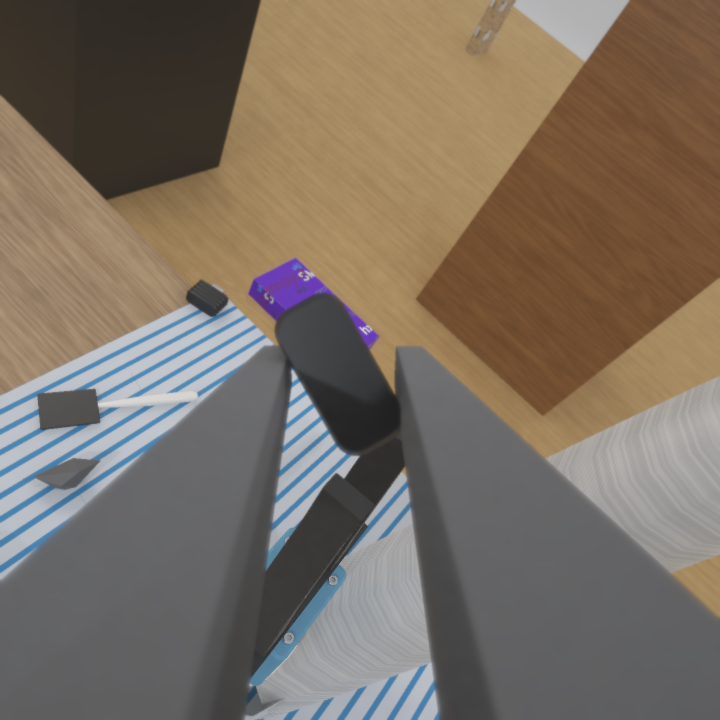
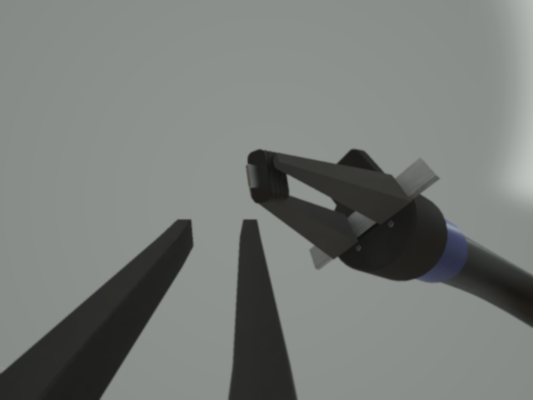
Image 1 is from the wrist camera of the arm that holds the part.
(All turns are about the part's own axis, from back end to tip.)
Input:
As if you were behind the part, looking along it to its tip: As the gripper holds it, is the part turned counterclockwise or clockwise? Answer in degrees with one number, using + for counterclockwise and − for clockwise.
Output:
29.8

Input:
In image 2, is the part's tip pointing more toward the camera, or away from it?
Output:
Toward

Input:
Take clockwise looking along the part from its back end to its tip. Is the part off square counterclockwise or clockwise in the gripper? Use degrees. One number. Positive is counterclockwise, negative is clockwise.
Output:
29.8
